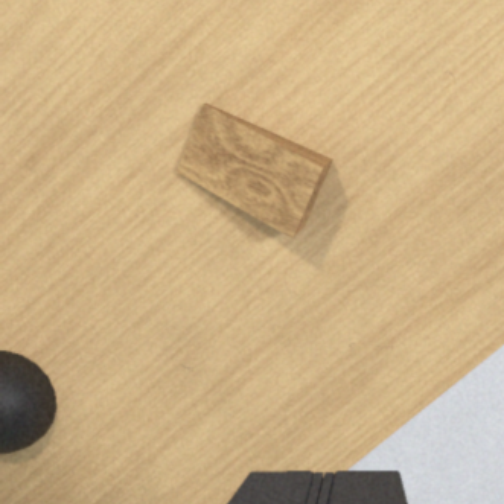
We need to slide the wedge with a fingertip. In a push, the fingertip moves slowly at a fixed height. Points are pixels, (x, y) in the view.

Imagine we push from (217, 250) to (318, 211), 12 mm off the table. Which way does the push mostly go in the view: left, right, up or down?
right

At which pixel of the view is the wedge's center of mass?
(267, 175)

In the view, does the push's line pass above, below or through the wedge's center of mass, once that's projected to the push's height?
Below it

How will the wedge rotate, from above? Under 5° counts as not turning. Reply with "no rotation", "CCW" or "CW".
CCW
